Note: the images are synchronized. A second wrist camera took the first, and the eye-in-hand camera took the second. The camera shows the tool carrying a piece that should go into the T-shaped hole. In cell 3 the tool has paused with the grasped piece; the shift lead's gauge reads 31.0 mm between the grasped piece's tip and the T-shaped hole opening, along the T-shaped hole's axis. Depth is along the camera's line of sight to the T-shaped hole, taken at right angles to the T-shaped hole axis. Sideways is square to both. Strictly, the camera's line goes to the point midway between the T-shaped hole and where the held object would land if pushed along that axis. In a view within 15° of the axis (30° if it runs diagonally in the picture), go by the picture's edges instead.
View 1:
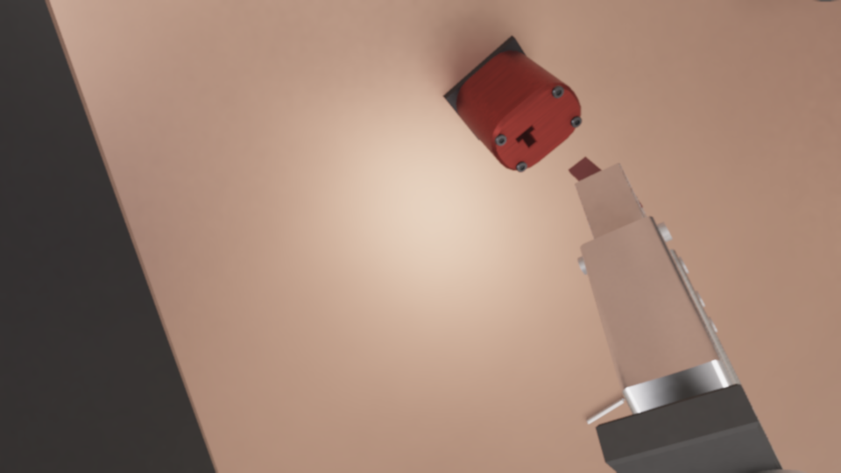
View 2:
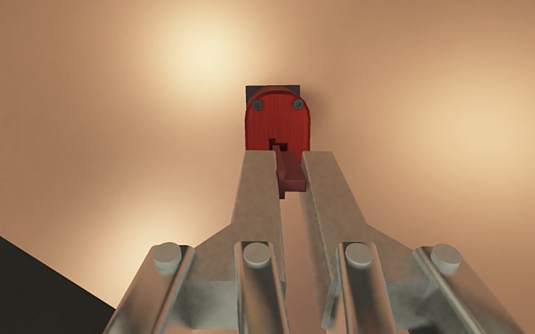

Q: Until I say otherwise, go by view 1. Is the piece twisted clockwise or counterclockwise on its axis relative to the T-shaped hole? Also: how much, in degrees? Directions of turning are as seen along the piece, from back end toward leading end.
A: 2 deg clockwise
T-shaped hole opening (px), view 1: (528, 138)
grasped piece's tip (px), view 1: (580, 169)
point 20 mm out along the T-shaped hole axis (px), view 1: (553, 163)
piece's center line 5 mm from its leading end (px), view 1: (588, 176)
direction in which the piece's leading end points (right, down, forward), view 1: [-0.29, -0.56, 0.77]
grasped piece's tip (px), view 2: (283, 155)
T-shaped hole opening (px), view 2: (278, 147)
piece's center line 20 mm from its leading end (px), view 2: (288, 173)
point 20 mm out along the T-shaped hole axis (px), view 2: (281, 160)
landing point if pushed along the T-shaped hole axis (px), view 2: (277, 137)
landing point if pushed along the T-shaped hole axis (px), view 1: (537, 130)
